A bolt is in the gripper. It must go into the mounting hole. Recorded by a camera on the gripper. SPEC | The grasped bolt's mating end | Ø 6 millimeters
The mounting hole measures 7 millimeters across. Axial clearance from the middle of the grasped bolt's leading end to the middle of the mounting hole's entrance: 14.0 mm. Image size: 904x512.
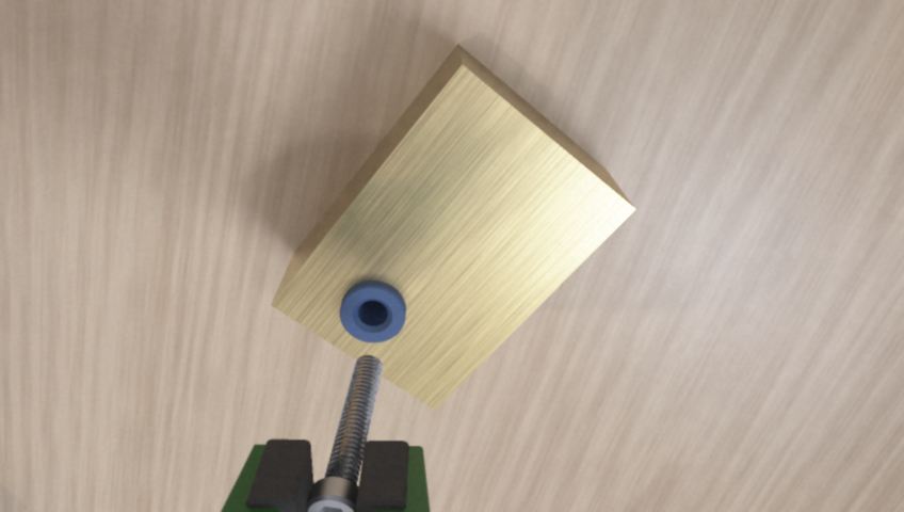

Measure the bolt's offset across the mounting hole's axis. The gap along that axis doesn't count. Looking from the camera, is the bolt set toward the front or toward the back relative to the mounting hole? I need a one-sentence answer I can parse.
It is set toward the back.
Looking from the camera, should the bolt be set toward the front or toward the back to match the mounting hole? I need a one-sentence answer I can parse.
It should be set toward the front.
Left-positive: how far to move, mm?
1.0 mm
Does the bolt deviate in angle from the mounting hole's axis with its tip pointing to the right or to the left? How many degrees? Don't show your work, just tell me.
Right, 3 degrees
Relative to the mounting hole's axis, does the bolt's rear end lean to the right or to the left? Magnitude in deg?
Left, 3 degrees
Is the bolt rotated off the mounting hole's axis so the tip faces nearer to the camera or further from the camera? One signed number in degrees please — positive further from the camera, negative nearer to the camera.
-6
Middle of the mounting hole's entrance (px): (372, 315)
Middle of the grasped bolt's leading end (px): (369, 364)
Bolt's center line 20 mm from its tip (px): (352, 433)
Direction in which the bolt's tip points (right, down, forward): [0.07, -0.52, 0.85]
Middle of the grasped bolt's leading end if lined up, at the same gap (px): (366, 349)
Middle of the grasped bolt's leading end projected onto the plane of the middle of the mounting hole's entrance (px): (374, 329)
